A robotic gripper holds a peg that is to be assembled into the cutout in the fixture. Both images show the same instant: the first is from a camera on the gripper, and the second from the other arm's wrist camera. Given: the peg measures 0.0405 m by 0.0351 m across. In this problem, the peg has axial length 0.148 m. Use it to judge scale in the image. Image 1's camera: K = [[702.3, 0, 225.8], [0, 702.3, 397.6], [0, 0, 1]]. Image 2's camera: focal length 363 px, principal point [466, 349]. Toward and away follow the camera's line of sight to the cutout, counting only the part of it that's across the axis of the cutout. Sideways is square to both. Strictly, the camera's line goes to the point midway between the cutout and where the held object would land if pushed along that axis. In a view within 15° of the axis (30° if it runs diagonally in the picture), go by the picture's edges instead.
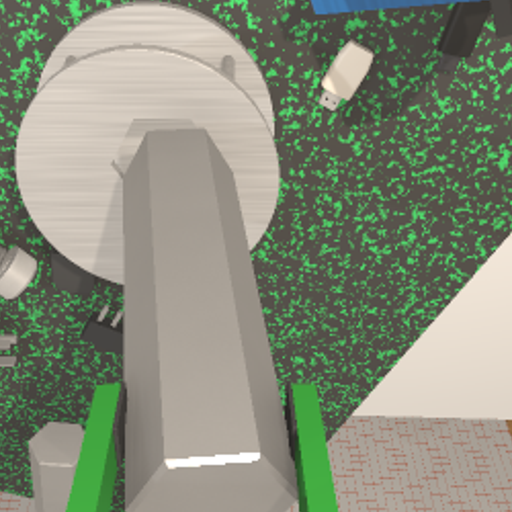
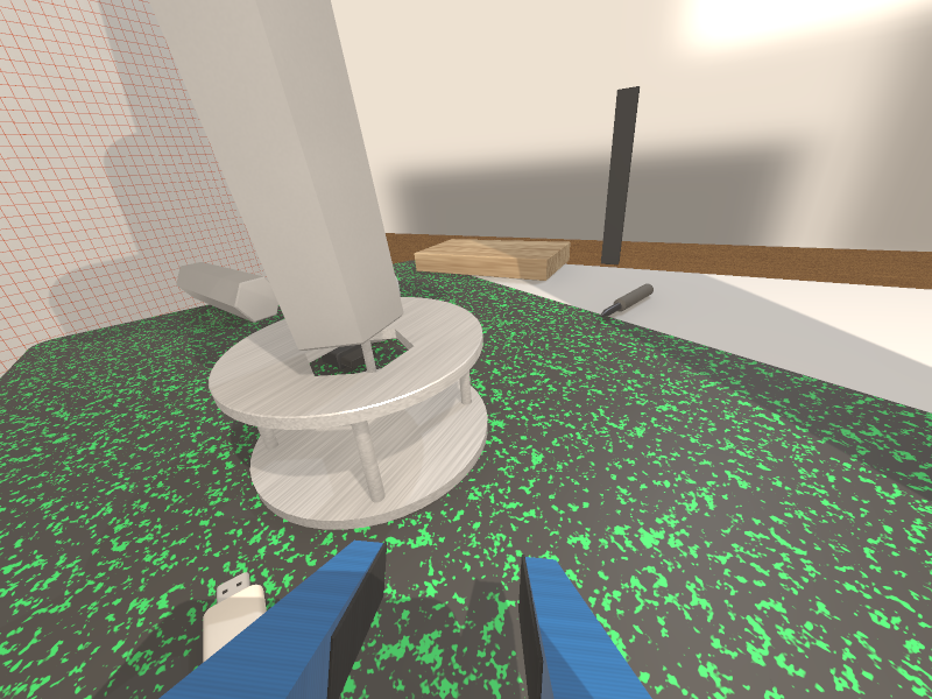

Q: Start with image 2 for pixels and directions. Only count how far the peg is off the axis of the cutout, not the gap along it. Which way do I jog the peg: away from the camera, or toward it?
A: away

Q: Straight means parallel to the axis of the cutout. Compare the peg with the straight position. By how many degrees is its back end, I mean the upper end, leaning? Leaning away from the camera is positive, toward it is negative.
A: -3.6°

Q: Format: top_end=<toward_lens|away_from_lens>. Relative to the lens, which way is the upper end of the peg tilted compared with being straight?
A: top_end=toward_lens

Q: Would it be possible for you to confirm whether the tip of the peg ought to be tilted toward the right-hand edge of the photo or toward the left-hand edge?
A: It ought to be tilted toward the left-hand edge.

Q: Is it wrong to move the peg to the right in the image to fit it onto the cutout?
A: No

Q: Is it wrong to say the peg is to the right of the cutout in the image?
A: Yes
